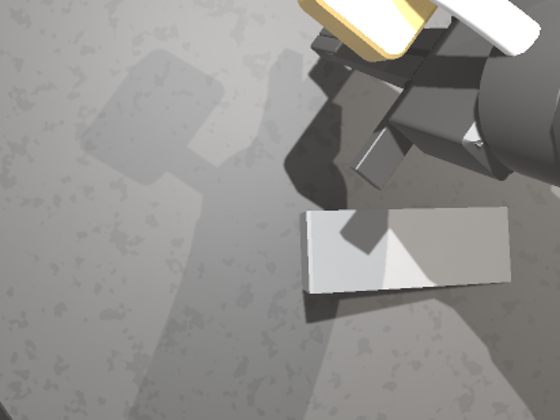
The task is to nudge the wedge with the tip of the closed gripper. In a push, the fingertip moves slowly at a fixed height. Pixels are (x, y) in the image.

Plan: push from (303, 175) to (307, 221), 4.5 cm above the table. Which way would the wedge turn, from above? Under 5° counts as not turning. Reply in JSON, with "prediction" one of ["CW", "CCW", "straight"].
{"prediction": "CCW"}
